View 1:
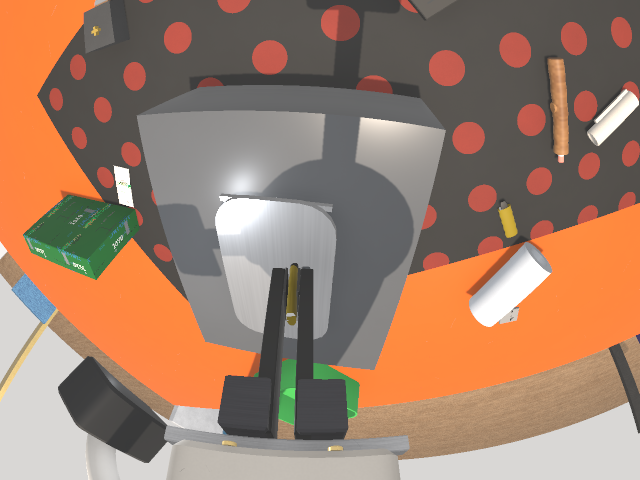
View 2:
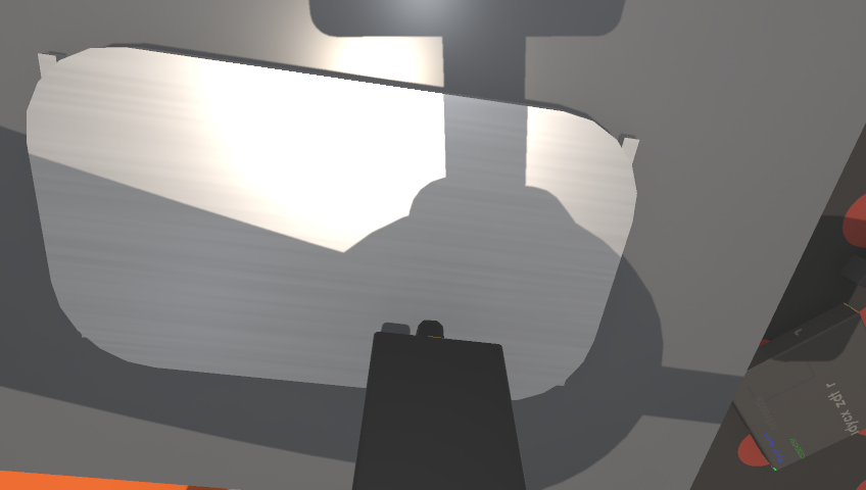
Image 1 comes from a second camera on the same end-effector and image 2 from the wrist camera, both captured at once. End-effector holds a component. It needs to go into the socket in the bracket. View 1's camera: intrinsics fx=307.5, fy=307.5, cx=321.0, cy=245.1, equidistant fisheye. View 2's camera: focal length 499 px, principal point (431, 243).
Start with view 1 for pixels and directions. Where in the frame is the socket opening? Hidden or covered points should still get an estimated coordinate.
(305, 270)
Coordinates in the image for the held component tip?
(294, 265)
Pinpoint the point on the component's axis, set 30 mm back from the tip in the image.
(291, 308)
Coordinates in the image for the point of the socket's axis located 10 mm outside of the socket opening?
(302, 283)
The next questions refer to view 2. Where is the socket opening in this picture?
(395, 333)
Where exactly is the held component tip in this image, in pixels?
(430, 324)
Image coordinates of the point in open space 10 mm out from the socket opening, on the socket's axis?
(393, 362)
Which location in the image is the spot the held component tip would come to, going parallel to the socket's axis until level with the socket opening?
(429, 315)
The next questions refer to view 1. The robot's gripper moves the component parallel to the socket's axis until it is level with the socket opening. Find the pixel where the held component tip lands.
(296, 260)
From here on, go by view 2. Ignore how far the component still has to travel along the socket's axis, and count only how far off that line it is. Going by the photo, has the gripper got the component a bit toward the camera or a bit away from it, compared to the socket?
A bit toward the camera, 4.7 mm.
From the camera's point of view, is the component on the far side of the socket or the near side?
The near side
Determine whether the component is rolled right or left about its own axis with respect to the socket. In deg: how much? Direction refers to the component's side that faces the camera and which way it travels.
left, 4°
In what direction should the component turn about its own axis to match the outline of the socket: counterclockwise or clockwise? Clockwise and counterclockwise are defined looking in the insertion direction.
clockwise
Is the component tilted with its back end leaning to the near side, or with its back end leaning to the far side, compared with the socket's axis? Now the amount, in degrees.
far side, 9°
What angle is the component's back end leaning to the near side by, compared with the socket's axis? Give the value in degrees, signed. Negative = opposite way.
-9
